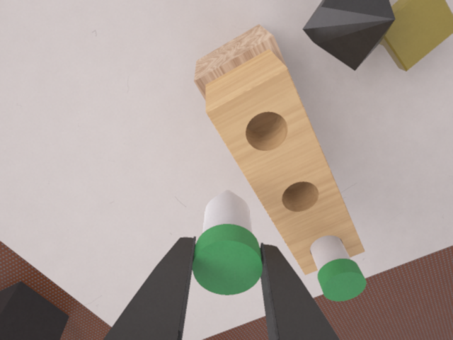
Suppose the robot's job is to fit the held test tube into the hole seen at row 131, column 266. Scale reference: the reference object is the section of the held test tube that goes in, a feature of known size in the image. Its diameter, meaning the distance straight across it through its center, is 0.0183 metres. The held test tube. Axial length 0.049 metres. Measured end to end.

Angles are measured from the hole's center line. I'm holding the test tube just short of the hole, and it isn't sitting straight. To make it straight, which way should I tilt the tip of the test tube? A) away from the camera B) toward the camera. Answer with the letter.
B

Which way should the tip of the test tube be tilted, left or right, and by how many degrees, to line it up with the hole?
Left, 2 degrees

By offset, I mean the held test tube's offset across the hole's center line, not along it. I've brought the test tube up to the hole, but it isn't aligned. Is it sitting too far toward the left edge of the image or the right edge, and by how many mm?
The left edge, 24 mm

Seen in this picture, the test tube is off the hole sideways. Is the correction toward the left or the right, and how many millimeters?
Toward the right, 24 mm

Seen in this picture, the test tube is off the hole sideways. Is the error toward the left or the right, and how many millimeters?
Toward the left, 24 mm

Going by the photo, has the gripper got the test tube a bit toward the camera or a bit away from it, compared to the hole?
A bit away from the camera, 20 mm.
